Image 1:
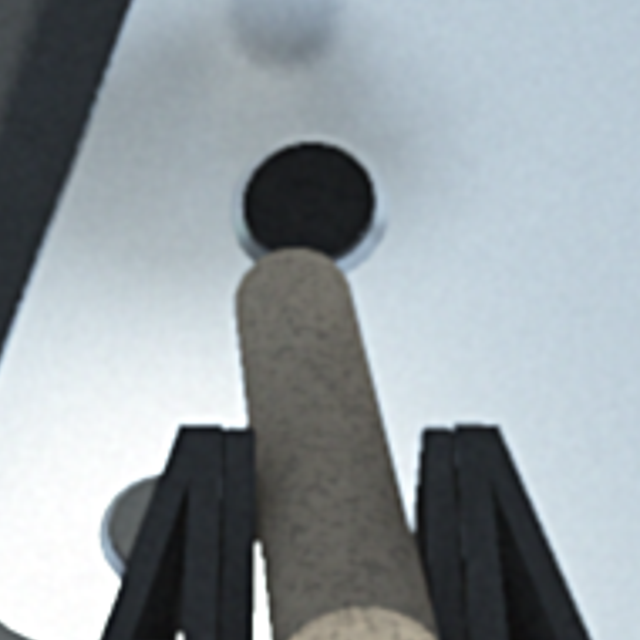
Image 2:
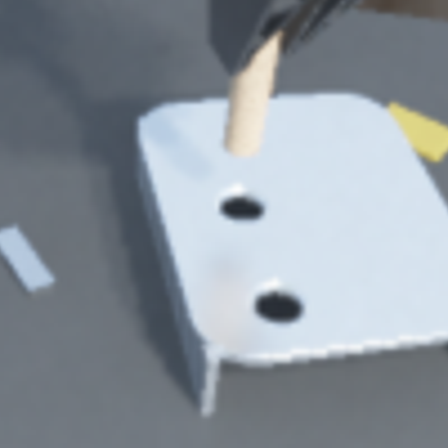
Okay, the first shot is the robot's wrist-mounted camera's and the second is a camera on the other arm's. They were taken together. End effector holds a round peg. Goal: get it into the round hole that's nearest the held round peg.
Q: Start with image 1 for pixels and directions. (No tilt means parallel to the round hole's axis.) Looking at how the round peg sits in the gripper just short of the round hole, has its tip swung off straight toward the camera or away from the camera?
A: Its tip has swung 2° toward the camera.

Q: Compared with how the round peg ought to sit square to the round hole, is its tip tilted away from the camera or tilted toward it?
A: Toward it

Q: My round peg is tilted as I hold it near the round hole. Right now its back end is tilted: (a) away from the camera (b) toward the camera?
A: a

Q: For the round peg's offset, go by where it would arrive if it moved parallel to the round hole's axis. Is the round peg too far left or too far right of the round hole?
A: left

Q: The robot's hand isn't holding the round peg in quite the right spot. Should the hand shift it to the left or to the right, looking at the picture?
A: It should shift it to the right.

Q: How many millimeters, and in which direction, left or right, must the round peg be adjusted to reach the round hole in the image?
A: 3.6 mm, right
